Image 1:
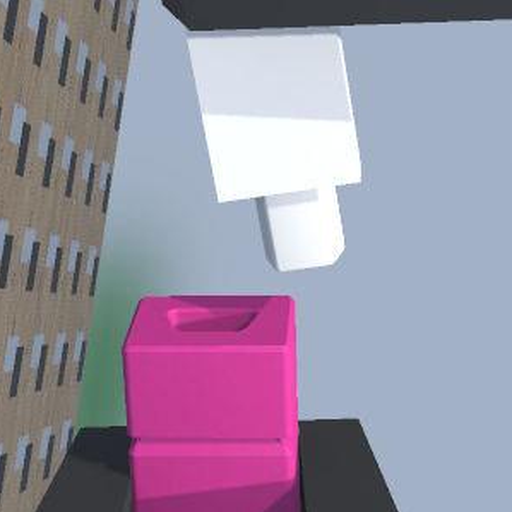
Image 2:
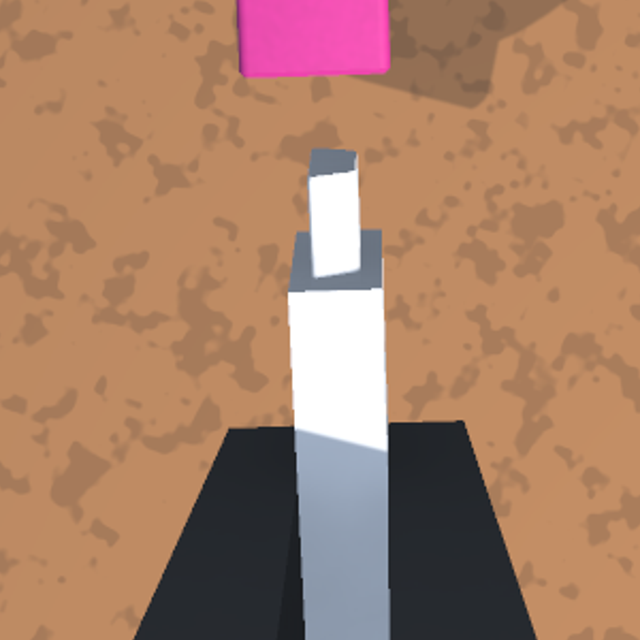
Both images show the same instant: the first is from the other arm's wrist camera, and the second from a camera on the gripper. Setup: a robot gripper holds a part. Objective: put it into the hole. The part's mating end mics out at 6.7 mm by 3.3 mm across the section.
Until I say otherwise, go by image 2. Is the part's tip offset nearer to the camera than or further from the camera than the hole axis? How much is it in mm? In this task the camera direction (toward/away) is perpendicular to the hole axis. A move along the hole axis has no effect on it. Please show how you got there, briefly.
Image 2: tip at [332, 161], hole at [318, 65]
Image 1: tip at [305, 260], hole at [211, 319]
Let g be the gap along the axis, d the offset away from image 2's camera, and s the offset to the right in image 2
s ≈ 0.7 mm
In image 2 it looks 6.7 mm out along the axis: 0.99 g - 0.11 d = 6.7
In image 1 it looks 8.0 mm across the axis (right is positive): -0.99 d - 0.16 s = 8.0
Solving: g = 5.9 mm, d = -8.2 mm
=> nearer, 8.2 mm
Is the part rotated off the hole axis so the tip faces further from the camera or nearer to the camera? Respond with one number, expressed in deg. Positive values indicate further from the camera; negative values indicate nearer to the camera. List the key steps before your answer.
Tip at [332, 161]
30 mm back along its center line: [348, 545]
If it were straight, that would be at [348, 574]
The difference has a component of 24.5 px further from the camera
At about 5.8 px/mm, that's 24.5 / 5.8 = 4.2 mm
Its rear end leans asin(4.2 / 30) = 8° that way, so its tip points nearer to the camera
=> -8
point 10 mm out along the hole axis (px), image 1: [206, 209]
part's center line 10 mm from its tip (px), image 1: [285, 147]
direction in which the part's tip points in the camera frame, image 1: [0.17, 0.95, 0.28]
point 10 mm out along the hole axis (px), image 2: [324, 197]
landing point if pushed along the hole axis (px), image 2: [329, 78]
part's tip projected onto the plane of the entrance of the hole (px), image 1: [306, 324]
